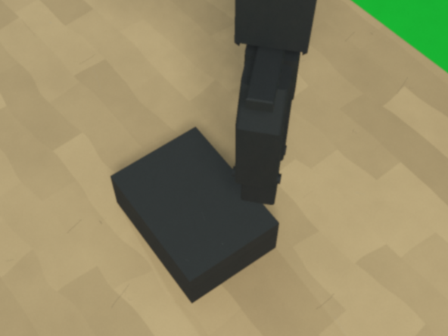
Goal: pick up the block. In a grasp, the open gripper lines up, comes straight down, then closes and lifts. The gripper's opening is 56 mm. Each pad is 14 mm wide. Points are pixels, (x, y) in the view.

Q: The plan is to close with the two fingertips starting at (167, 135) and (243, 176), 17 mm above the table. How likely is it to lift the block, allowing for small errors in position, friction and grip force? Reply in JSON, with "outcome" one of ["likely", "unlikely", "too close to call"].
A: {"outcome": "unlikely"}
